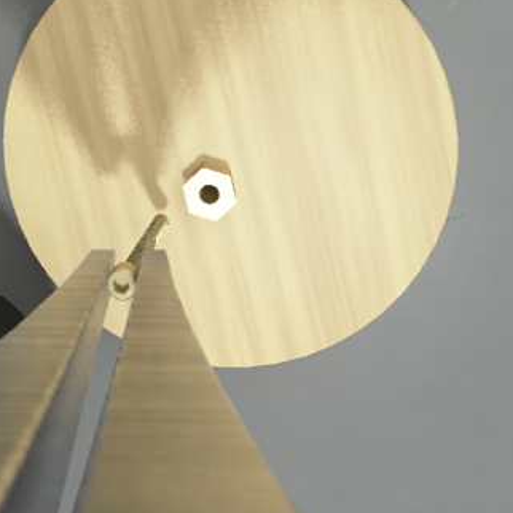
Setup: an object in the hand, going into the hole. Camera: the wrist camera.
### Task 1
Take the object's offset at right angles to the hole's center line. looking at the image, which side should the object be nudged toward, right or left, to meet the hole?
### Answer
right
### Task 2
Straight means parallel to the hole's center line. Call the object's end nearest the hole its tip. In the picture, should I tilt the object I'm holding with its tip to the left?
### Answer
Yes
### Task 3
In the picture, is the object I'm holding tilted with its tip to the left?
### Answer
No
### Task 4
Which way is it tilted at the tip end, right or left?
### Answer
right
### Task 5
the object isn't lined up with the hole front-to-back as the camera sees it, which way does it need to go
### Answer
forward, toward the camera
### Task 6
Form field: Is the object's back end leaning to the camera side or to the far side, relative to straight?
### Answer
The back end leans 3° to the camera side.
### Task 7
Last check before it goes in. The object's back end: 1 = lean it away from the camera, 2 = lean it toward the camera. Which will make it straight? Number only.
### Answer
1
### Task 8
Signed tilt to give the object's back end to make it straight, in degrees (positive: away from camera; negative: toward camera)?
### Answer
+3°
